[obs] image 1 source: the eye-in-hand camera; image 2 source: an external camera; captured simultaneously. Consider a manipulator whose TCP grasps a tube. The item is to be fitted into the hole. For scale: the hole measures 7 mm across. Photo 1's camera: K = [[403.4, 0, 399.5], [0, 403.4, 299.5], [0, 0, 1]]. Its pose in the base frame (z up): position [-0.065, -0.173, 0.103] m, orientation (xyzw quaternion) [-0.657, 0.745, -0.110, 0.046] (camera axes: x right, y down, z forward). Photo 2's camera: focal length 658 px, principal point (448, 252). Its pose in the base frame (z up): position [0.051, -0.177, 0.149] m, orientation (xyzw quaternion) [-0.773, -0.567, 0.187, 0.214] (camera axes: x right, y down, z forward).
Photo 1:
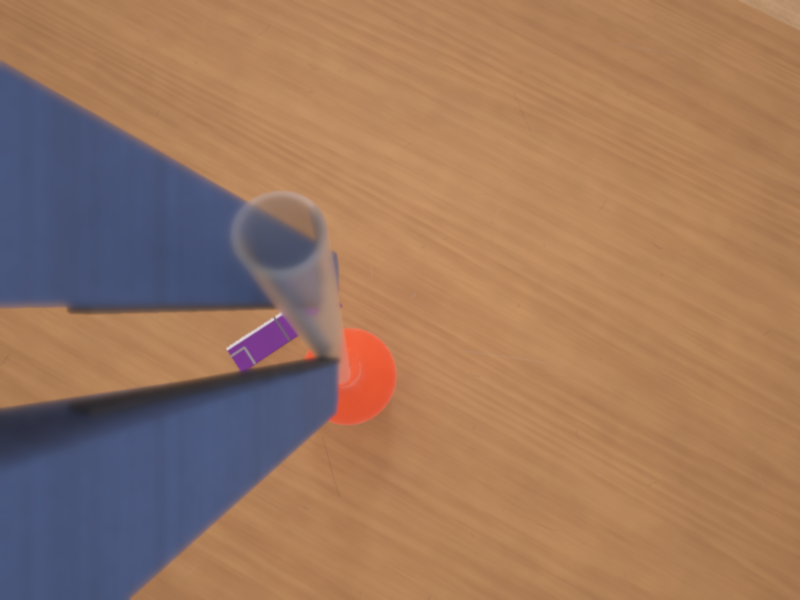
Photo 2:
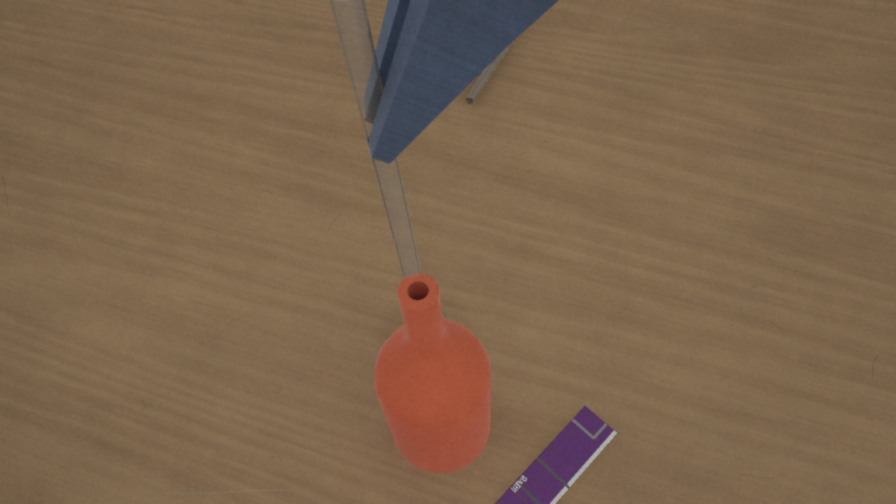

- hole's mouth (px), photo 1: (339, 366)
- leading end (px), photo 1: (340, 374)
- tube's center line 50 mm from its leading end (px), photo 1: (330, 350)
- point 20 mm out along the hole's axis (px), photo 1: (334, 362)
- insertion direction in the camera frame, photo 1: [-0.08, 0.22, 0.97]
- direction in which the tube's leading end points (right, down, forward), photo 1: [-0.10, 0.27, 0.96]
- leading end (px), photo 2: (410, 269)
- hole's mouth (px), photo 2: (418, 290)
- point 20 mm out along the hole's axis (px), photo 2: (412, 257)
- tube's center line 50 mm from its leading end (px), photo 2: (388, 173)
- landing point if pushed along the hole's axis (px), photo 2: (413, 283)
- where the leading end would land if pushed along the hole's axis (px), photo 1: (342, 375)
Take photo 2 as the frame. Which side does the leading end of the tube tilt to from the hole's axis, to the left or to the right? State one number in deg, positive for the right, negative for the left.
1
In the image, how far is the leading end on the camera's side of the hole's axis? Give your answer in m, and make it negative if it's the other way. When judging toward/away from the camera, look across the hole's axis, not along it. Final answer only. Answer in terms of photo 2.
-0.003
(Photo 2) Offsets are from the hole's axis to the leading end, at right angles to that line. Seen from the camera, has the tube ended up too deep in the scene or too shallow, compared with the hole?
Too deep
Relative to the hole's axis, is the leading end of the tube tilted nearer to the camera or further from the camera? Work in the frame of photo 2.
further
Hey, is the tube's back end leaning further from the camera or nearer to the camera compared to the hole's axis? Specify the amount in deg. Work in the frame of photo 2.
nearer, 3°
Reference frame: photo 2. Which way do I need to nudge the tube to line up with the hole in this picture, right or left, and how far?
Right, 1 mm
